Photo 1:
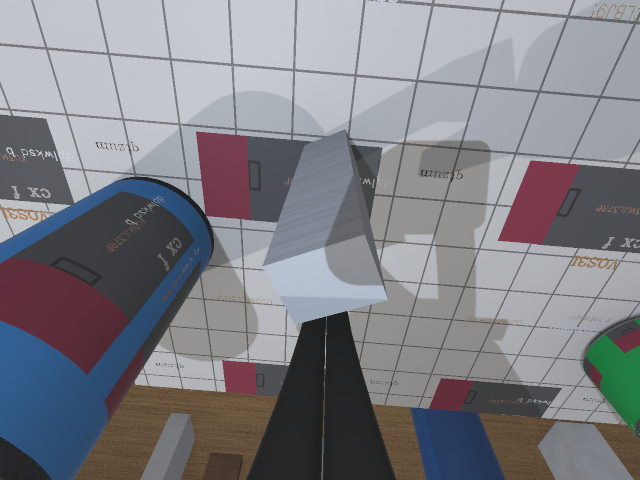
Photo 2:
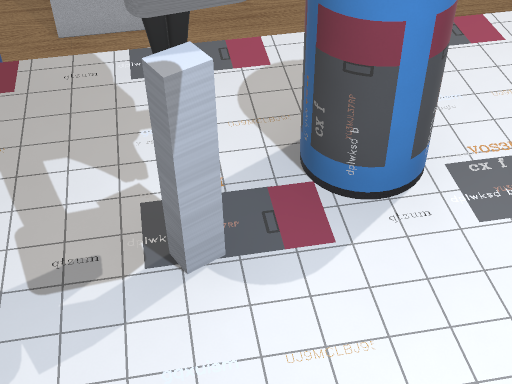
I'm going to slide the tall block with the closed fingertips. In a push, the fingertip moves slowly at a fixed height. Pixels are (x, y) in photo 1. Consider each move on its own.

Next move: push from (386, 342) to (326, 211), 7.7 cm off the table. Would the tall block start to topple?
Yes

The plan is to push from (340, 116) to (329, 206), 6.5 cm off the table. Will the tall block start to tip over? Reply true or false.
true
